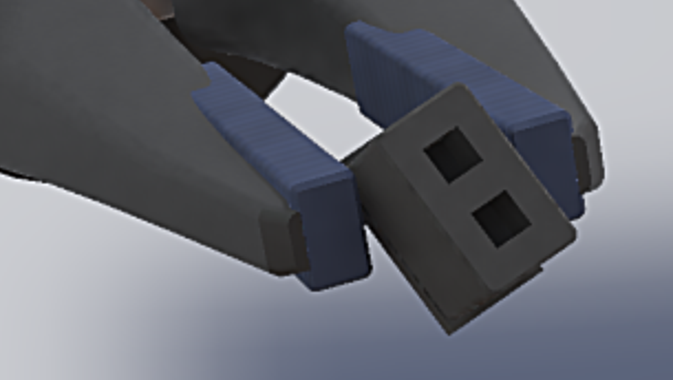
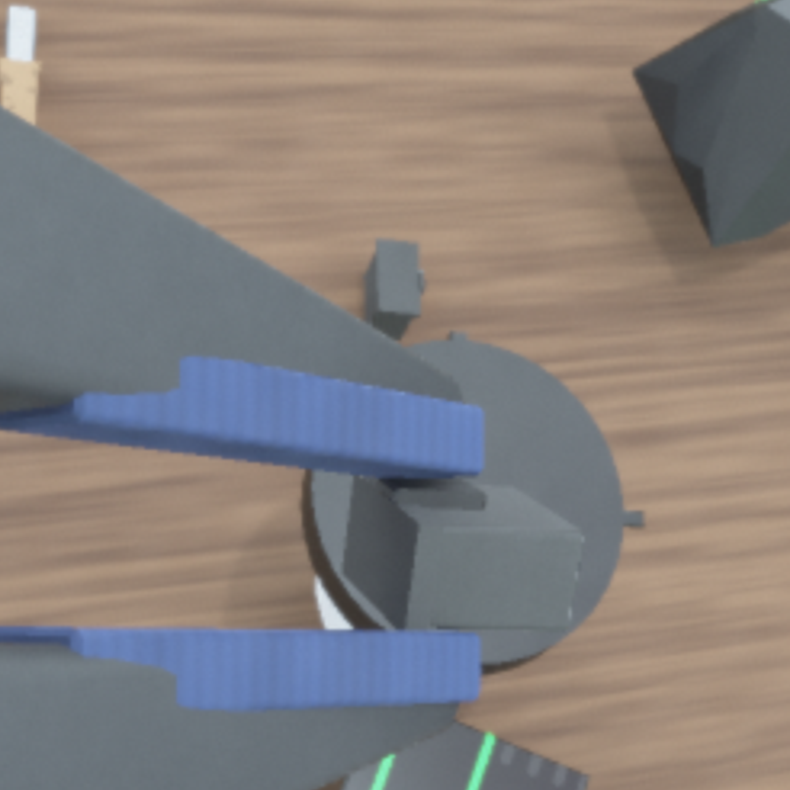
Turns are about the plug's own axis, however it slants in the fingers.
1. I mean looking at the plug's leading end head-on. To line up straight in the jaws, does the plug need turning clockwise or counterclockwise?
Clockwise
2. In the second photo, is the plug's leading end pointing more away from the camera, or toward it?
Away
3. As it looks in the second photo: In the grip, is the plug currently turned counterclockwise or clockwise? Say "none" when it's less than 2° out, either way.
Clockwise
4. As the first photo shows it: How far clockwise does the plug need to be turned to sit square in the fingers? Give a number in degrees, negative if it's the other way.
+19
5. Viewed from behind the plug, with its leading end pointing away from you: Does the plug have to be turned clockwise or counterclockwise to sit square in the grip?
Counterclockwise
